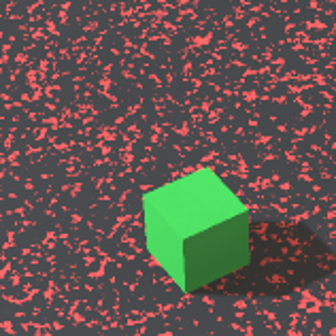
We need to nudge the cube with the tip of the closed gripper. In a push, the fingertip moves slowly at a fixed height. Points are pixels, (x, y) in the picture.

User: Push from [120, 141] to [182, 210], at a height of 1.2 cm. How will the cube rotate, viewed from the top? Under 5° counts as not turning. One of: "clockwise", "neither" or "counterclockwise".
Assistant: neither
